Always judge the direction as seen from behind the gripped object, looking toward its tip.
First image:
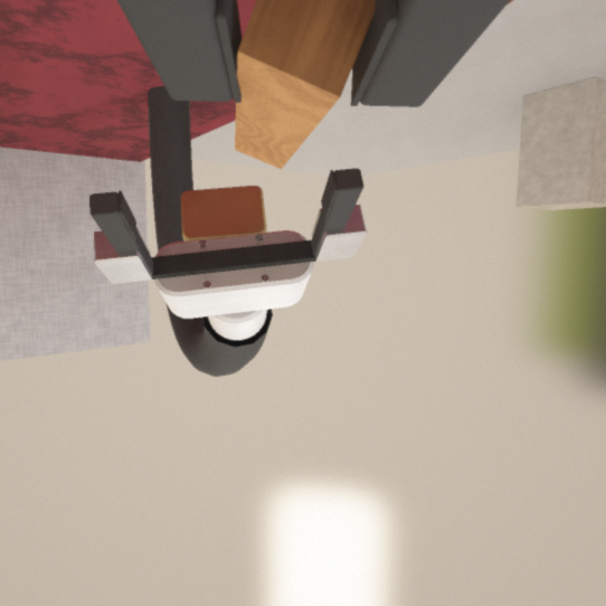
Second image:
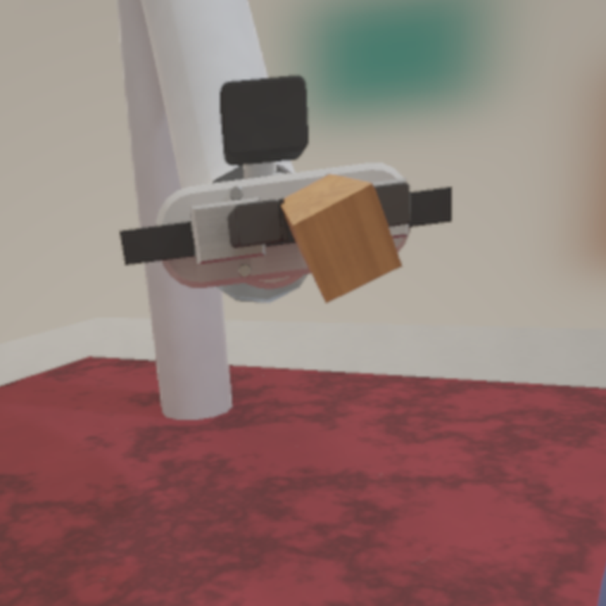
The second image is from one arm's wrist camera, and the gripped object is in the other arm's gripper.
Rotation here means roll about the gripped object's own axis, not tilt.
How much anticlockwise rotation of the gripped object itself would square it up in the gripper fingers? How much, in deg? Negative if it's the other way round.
+20
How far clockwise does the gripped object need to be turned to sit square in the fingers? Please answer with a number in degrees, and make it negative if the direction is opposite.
-20
